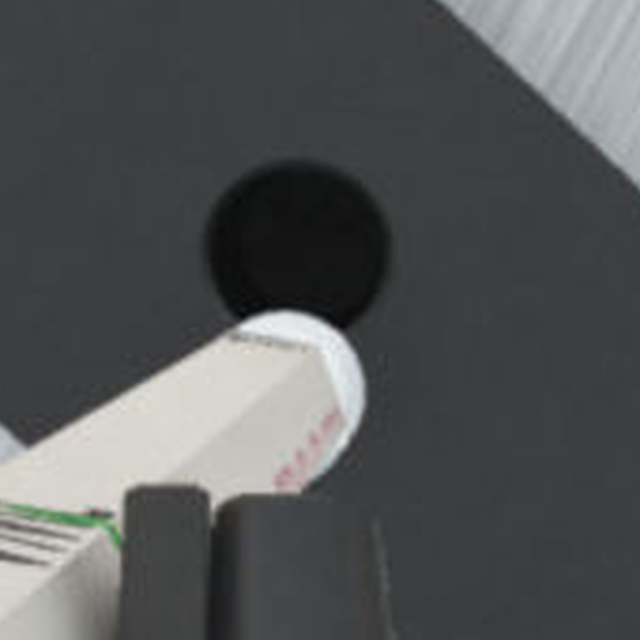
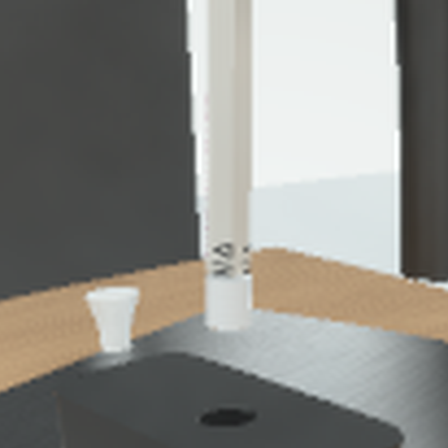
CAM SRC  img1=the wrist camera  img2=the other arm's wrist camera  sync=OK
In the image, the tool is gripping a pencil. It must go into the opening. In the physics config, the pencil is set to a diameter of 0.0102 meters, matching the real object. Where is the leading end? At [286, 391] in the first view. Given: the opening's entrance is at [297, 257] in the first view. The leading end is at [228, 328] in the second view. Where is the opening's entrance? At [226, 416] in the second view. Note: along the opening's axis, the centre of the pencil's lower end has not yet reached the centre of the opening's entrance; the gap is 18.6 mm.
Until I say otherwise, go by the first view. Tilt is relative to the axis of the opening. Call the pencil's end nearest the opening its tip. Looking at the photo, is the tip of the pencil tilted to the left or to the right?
To the right.
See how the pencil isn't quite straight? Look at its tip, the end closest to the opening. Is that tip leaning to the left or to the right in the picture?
Right
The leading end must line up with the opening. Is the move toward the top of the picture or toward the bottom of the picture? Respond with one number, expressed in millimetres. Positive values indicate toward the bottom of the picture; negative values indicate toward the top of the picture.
-7.9
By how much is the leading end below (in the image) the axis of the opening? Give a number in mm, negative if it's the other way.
7.9
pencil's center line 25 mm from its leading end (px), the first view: [244, 429]
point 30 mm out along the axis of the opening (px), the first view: [276, 276]
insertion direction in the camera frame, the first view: [0.05, -0.19, 0.98]
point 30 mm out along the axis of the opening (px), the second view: [220, 287]
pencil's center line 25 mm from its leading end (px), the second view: [228, 220]
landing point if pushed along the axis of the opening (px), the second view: [232, 404]
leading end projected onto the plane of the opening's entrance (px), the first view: [298, 368]
